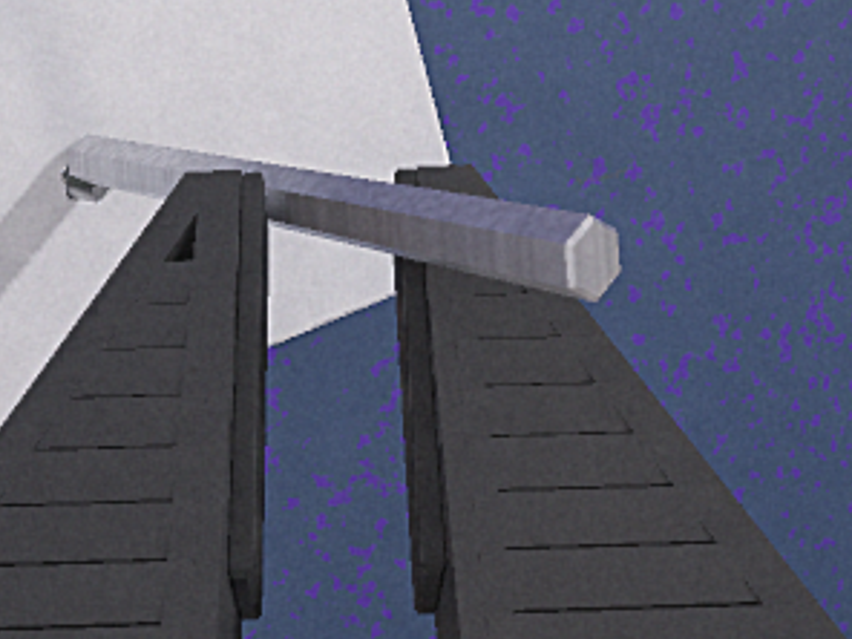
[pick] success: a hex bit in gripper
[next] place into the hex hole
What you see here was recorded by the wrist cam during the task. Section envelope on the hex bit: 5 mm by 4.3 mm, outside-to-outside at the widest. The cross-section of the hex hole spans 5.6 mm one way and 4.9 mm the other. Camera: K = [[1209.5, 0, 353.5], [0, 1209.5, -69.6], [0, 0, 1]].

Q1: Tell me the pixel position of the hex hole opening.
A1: [89, 177]
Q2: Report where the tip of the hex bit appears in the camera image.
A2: [87, 158]
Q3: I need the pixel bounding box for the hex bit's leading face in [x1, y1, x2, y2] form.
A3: [67, 134, 107, 181]
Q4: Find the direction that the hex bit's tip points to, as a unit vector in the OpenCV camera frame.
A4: [-0.60, 0.07, 0.80]
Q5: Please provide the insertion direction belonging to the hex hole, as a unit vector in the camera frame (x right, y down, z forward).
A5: [-0.31, -0.04, 0.95]
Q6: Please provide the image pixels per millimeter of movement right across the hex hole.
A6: 10.0
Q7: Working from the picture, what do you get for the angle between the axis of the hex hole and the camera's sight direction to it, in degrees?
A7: 15°
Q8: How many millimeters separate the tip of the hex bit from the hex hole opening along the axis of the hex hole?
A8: Can't tell exactly from nearly end-on: about 0 to 12 mm. A look from the side would help.
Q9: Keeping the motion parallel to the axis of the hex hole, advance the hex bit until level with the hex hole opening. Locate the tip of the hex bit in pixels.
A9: [86, 156]
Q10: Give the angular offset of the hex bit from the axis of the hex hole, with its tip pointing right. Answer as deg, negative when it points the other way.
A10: -19
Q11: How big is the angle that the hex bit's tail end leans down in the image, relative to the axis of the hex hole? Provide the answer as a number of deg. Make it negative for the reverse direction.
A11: -6
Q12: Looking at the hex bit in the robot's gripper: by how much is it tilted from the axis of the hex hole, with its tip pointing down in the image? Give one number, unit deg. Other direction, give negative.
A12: +6
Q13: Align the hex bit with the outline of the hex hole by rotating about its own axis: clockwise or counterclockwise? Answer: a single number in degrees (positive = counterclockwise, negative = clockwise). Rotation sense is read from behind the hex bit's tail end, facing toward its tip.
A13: +14
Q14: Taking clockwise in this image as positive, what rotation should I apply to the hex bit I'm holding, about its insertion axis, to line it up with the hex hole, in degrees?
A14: -14°
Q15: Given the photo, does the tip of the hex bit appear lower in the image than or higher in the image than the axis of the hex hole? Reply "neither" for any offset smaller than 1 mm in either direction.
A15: Higher
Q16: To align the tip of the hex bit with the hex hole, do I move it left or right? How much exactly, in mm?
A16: Right, 0.3 mm
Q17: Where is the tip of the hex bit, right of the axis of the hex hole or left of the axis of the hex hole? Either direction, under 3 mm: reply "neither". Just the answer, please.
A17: neither
